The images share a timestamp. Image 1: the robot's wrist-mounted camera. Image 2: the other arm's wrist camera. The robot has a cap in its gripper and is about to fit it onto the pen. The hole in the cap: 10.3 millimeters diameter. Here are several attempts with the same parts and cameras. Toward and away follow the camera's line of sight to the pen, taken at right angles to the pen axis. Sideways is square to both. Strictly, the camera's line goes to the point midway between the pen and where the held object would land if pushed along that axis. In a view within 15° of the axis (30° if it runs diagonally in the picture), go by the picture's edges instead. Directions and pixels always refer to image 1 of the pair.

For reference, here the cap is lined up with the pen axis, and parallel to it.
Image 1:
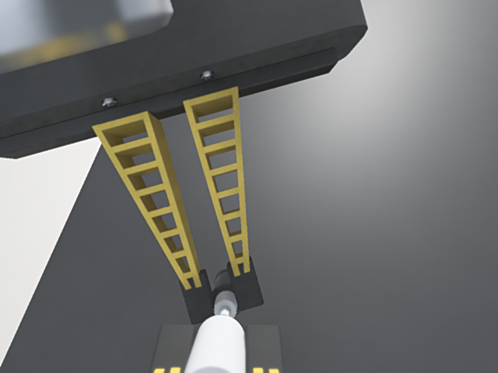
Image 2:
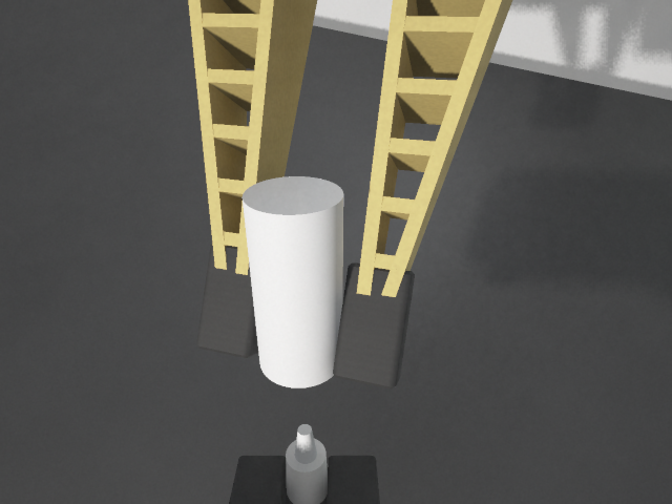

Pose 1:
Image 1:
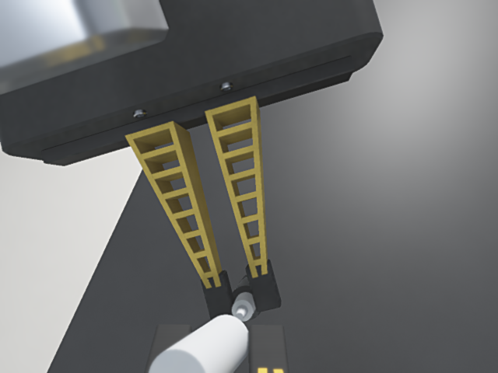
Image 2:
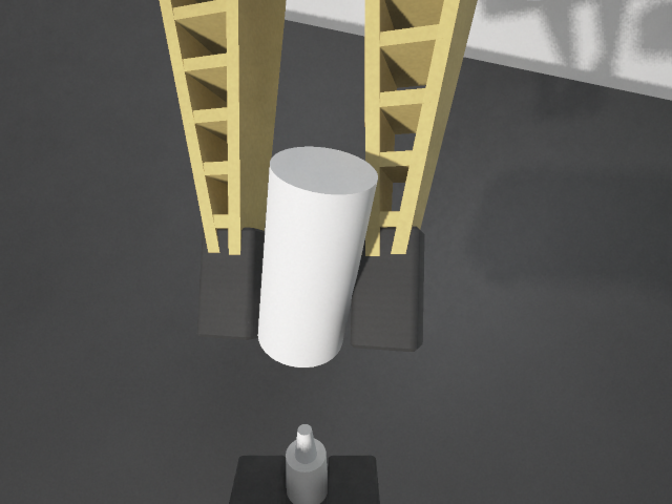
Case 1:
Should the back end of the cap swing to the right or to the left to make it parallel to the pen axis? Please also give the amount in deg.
10° right
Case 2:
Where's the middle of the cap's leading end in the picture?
(227, 339)
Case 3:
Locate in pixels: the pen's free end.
(239, 316)

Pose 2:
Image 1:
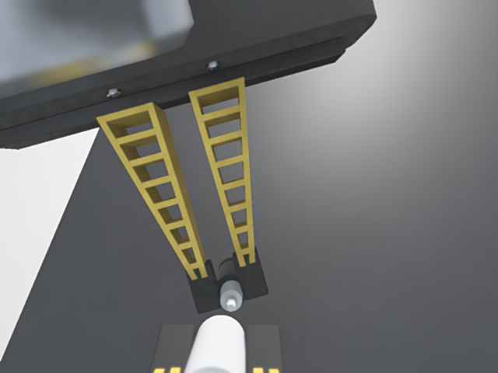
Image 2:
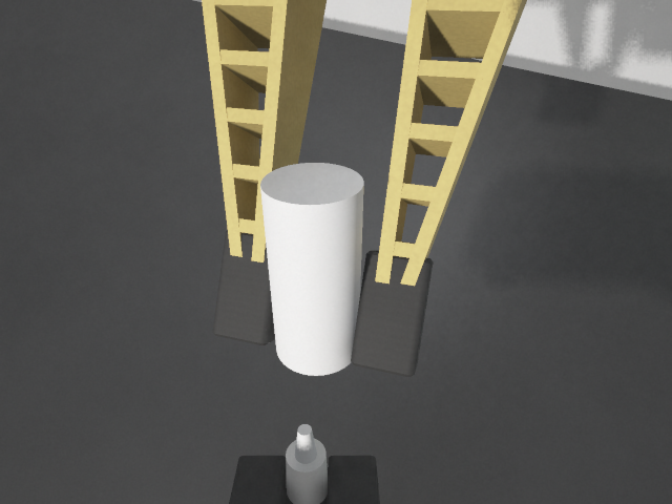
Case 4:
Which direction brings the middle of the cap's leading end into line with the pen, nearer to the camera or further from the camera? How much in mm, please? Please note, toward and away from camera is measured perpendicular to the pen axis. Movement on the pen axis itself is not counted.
1.9 mm nearer
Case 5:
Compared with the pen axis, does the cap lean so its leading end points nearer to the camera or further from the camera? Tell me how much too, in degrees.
3° further
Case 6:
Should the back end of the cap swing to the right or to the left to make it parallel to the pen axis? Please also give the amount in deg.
1° right
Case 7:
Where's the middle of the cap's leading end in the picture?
(220, 339)
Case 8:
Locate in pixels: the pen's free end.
(230, 307)

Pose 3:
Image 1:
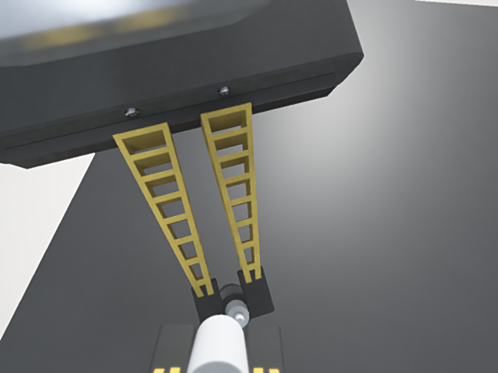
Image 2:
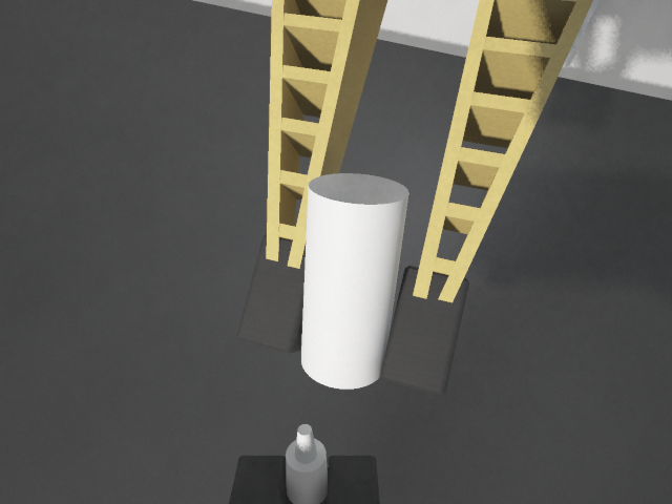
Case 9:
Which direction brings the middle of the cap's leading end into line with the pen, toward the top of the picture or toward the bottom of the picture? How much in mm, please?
0.5 mm up
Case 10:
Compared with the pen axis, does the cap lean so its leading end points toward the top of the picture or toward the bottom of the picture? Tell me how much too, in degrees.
5° up
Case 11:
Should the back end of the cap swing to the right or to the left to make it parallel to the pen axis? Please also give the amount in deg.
2° right
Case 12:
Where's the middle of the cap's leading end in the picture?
(220, 339)
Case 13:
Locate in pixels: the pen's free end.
(239, 321)

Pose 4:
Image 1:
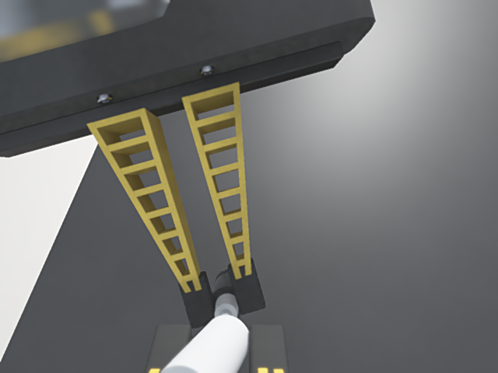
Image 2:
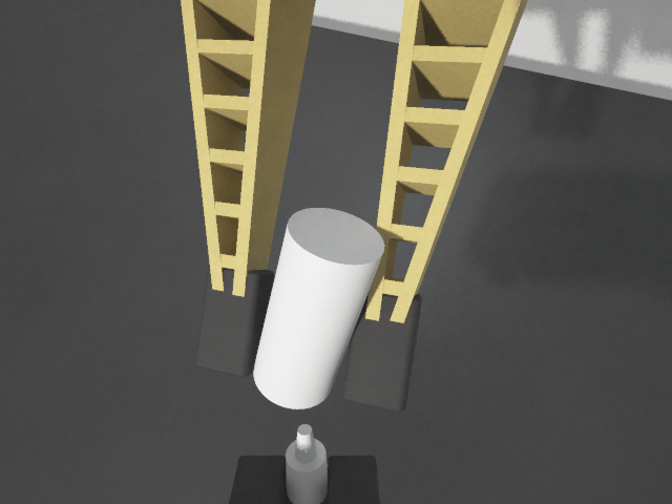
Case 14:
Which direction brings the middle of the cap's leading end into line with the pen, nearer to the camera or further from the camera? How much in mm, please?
0.6 mm further
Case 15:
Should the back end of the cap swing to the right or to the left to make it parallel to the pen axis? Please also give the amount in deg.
15° right
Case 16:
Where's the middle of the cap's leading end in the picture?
(227, 339)
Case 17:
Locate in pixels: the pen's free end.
(224, 322)
